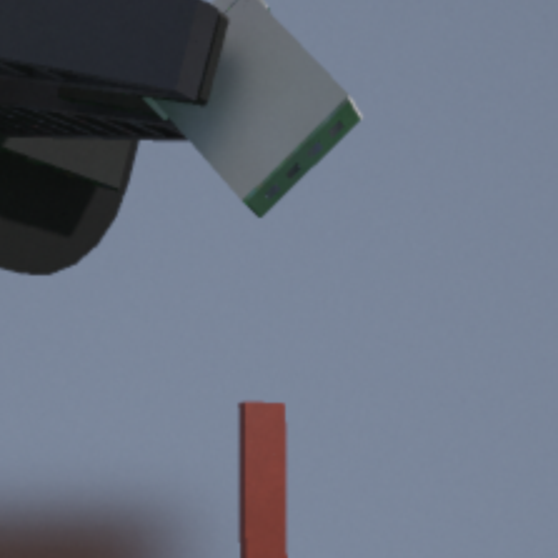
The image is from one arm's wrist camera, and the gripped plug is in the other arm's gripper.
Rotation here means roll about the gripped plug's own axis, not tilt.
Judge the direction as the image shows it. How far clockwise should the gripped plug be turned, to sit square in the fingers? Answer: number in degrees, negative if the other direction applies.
-14

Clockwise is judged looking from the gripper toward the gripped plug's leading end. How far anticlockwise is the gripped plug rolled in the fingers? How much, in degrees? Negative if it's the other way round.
14

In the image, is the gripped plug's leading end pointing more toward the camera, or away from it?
Toward

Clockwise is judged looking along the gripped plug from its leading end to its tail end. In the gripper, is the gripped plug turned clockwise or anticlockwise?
Clockwise

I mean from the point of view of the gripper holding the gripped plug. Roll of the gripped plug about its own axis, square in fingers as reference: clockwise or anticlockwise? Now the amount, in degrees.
Anticlockwise, 14°
